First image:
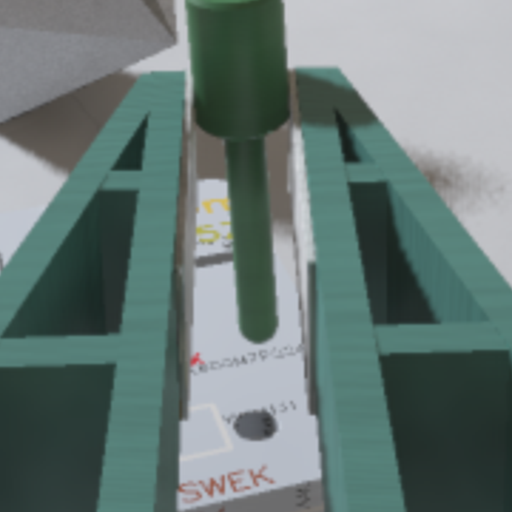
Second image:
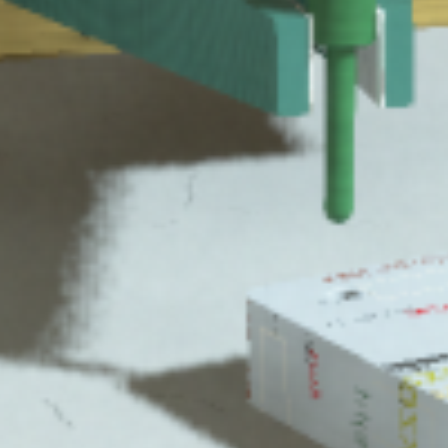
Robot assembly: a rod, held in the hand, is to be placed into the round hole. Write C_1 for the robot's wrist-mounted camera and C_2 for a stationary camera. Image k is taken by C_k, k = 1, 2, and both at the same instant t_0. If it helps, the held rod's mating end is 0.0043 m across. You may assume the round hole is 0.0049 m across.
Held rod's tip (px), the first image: (259, 339)
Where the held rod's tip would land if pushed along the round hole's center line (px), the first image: (261, 424)
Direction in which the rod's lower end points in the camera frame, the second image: [-0.02, 0.97, 0.25]
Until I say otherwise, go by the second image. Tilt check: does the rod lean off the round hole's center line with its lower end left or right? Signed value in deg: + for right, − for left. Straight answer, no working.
-2
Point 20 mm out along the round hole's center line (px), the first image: (253, 262)
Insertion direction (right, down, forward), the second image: [0.01, 0.96, 0.29]
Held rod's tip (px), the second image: (338, 223)
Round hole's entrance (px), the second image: (343, 294)
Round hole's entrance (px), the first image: (256, 425)
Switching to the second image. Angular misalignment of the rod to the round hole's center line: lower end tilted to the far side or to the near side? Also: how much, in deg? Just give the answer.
2° to the near side
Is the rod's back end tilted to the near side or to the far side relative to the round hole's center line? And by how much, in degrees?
2° to the far side
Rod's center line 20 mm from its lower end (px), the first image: (247, 174)
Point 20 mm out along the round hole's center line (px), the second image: (340, 159)
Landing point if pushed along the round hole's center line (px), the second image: (340, 294)
